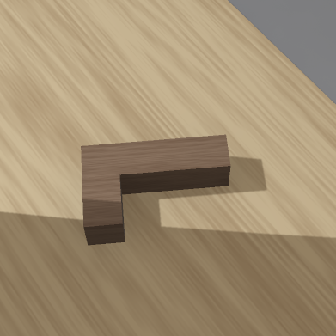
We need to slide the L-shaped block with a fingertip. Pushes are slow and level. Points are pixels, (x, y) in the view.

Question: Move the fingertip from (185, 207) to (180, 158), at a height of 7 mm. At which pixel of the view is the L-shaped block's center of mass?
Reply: (142, 177)

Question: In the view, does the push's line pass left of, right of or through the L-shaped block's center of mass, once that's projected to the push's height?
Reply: Right of it

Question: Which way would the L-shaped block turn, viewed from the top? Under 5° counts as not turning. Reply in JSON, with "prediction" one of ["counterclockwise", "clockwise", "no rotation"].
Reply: {"prediction": "counterclockwise"}
